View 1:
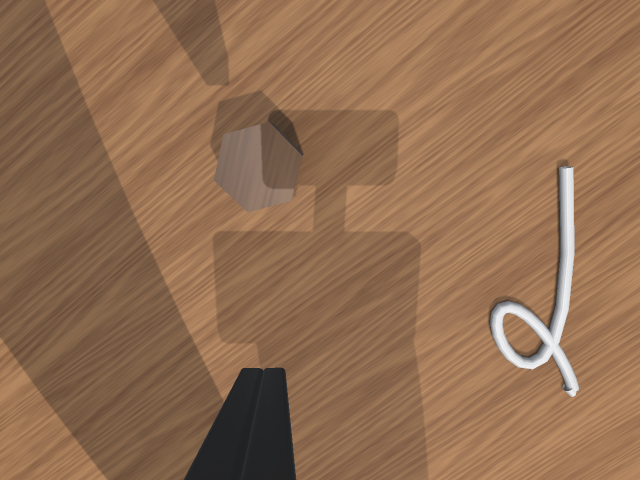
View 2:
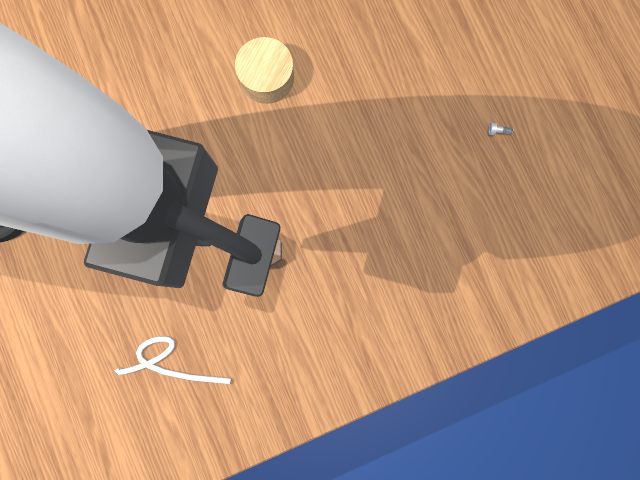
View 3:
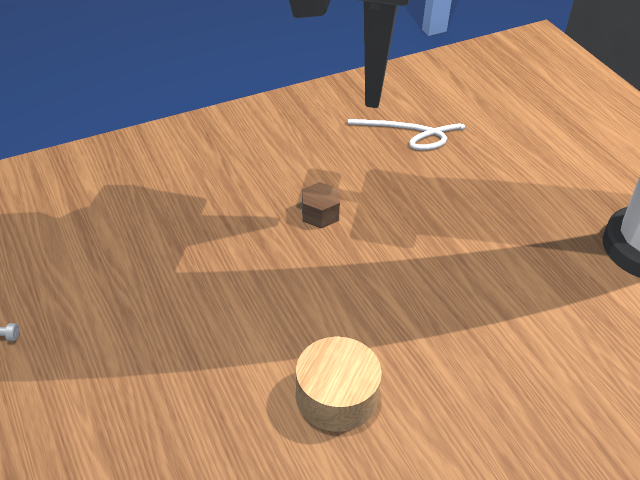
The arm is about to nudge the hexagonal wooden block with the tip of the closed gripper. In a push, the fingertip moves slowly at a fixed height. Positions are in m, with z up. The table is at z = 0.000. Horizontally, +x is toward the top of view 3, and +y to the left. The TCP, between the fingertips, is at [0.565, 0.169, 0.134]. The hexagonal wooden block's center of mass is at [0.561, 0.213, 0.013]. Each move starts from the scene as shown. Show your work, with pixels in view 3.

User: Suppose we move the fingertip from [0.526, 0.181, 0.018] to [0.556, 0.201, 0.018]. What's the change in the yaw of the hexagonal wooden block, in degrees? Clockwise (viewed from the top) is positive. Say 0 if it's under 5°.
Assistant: Center of mass: [320, 205]
Path: [353, 225] to [332, 204]
Looking along the push, its line passes 0.007 m right of the center of mass.
Pushing on the right turns it counterclockwise.
Answer: -18

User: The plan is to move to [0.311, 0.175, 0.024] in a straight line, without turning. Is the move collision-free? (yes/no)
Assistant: Path of the gripper's tip: [372, 105] to [369, 410]
Height above the table: 0.134 m to 0.024 m
After 0.250 m, a finger hits the cylinder at [374, 381].
Answer: no

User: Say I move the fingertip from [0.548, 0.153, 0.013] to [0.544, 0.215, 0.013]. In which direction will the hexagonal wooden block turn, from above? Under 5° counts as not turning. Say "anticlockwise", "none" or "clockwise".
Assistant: Center of mass: [320, 205]
Path: [380, 214] to [318, 216]
Looking along the push, its line passes 0.016 m left of the center of mass.
Pushing on the left turns it clockwise.
Answer: clockwise

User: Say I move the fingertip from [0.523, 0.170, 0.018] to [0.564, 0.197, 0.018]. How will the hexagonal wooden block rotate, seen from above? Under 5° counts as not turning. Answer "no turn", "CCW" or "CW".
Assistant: Center of mass: [320, 205]
Path: [364, 227] to [336, 199]
Looking along the push, its line passes 0.016 m right of the center of mass.
Pushing on the right turns it counterclockwise.
Answer: CCW
